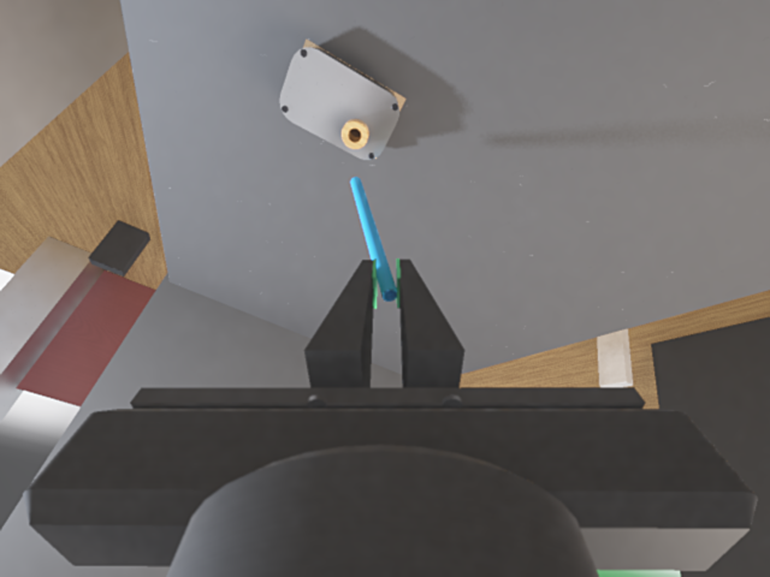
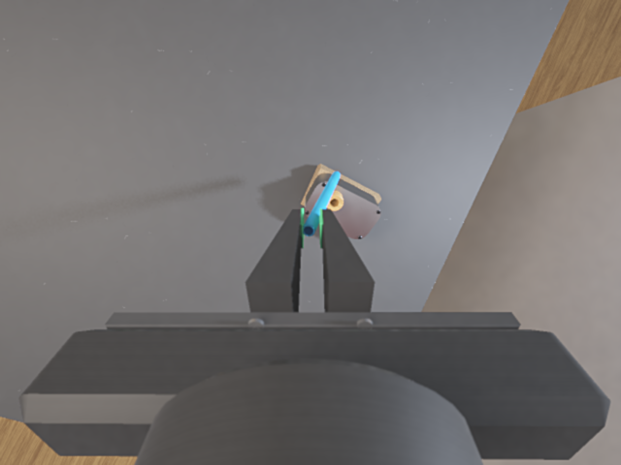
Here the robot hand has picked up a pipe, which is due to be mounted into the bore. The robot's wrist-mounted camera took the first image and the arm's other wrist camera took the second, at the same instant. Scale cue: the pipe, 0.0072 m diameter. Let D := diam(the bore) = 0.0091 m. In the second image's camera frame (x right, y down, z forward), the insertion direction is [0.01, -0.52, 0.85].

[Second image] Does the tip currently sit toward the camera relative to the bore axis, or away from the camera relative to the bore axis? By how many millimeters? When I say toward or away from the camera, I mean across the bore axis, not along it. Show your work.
Tip at [336, 175], bore at [334, 202]
Gap along the axis ≈ 3.7 mm
Pushed straight in, it lands at [335, 173]
Its miss has a component of 28.4 px toward the camera
Scale that way ≈ 0.99 px/mm
Offset = 28.4 / 0.99 = 28.7 mm
Answer: Toward, 28.7 mm
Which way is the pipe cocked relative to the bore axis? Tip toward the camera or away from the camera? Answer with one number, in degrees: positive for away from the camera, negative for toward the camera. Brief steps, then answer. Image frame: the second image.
Tip at [336, 175]
50 mm back along its center line: [328, 190]
If it were straight, that would be at [340, 198]
The difference has a component of 8.7 px toward the camera
At about 1.22 px/mm, that's 8.7 / 1.22 = 7.1 mm
Its back end leans asin(7.1 / 50) = 8° that way, so its tip points away from the camera
Answer: +8
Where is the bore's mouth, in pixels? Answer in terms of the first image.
[354, 135]
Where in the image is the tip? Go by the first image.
[356, 181]
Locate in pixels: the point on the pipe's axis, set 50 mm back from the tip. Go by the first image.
[366, 215]
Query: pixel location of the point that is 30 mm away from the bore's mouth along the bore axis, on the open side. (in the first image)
[350, 145]
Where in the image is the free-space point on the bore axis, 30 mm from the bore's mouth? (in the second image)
[336, 217]
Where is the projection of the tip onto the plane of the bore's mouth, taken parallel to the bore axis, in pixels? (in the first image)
[356, 180]
